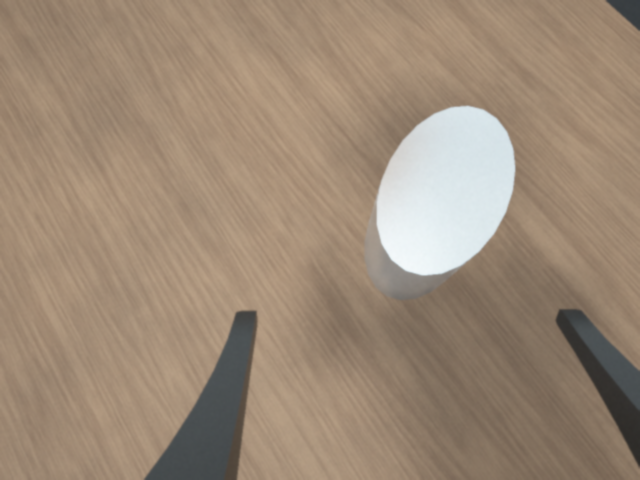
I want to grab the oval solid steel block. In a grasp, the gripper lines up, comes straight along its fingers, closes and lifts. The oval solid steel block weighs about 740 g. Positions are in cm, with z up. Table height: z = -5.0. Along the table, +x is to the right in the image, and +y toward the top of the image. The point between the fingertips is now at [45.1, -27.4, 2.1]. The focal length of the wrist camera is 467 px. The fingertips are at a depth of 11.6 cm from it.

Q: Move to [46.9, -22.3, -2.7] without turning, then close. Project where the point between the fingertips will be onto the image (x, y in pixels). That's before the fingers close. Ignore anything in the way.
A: [422, 202]

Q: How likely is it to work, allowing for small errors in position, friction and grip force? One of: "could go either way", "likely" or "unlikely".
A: likely

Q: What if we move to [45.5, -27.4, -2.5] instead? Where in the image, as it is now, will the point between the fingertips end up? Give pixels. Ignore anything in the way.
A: [393, 338]

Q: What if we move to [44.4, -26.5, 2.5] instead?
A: [380, 276]

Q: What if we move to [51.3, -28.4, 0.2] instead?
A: [614, 361]

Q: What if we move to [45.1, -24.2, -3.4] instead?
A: [375, 256]

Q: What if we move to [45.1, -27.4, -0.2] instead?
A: [393, 328]

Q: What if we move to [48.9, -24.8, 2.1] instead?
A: [542, 220]
